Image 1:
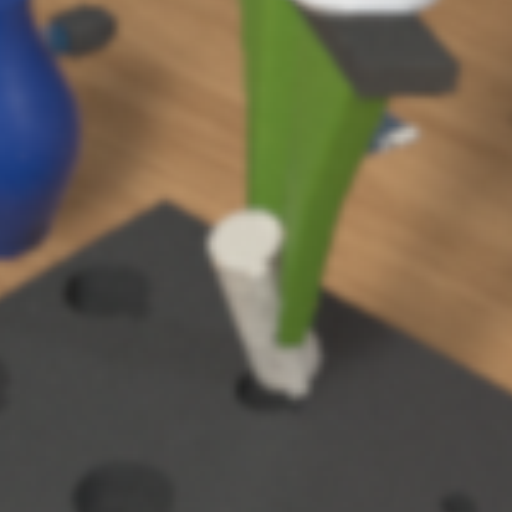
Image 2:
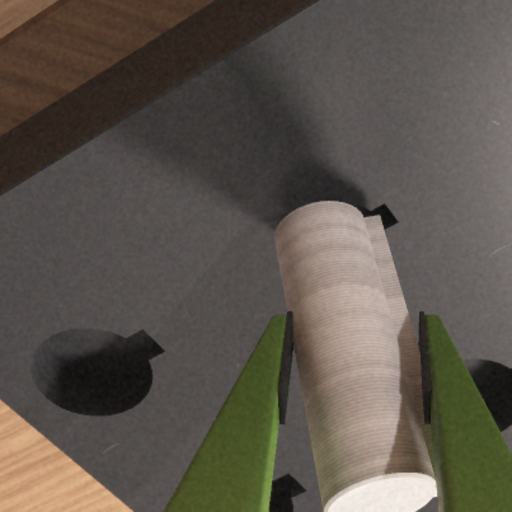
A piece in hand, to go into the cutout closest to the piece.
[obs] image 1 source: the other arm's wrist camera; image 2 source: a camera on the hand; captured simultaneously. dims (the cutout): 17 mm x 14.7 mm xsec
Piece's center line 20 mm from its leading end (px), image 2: [345, 342]
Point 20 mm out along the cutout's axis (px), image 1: [269, 316]
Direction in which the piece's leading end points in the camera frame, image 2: [-0.21, -0.70, 0.68]
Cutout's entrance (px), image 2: [340, 240]
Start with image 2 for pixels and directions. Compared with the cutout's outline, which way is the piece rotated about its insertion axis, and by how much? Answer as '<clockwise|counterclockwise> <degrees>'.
clockwise 32
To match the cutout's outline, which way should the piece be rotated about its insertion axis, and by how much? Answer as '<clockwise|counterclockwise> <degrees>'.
counterclockwise 32
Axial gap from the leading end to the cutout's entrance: 3.9 mm
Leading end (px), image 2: [319, 229]
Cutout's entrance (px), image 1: [268, 389]
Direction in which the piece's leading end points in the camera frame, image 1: [0.10, 0.54, 0.84]
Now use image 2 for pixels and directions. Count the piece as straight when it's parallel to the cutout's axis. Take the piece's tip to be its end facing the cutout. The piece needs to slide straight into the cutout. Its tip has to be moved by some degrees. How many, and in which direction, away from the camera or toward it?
16 degrees, away from the camera.
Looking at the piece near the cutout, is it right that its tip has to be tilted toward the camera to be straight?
No
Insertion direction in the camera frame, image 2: [-0.04, -0.49, 0.87]
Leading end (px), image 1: [287, 362]
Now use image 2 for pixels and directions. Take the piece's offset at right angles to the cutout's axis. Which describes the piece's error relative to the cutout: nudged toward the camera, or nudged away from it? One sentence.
It's nudged toward the camera.
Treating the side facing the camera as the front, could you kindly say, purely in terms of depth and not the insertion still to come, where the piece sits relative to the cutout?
In front of it
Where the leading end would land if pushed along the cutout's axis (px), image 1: [286, 376]
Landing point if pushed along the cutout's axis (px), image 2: [319, 215]
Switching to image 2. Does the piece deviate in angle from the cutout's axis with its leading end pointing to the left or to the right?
Left
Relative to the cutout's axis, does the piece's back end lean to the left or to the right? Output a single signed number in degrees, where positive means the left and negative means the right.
-10
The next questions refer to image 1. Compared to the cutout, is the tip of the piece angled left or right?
Right.
